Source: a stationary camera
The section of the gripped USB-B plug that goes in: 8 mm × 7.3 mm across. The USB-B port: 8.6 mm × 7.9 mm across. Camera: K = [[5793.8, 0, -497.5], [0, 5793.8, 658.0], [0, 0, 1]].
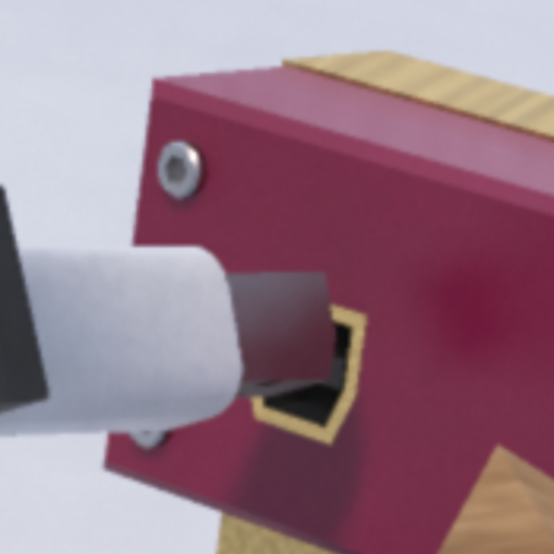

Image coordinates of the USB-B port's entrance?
(302, 364)
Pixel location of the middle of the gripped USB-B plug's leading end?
(292, 336)
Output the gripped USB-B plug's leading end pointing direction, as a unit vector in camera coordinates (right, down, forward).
[0.73, -0.05, 0.68]
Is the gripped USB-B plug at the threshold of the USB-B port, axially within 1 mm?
no
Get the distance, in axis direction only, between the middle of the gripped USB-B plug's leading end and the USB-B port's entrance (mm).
9.2 mm
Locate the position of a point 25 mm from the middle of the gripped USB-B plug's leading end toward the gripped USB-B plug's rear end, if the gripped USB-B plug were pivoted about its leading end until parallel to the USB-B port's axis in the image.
(41, 370)
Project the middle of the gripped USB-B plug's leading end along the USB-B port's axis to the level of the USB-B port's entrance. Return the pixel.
(379, 324)
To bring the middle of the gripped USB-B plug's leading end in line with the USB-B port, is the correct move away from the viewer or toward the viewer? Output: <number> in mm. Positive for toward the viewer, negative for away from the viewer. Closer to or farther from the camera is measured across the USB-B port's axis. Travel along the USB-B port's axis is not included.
-7.7
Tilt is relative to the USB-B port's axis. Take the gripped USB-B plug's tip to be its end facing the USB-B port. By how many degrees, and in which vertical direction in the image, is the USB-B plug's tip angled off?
4.1° down
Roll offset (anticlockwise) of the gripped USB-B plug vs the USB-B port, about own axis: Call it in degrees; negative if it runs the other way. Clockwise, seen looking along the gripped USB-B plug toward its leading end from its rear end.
26.7
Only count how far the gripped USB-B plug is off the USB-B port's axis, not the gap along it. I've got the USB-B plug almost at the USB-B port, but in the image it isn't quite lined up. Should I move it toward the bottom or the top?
bottom
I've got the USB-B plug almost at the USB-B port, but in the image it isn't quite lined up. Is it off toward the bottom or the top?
top
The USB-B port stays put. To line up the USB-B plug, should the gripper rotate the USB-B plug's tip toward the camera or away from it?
Rotate the tip 3.0° toward the camera.
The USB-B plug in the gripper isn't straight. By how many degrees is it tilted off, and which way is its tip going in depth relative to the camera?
3.0°, tip away from the camera
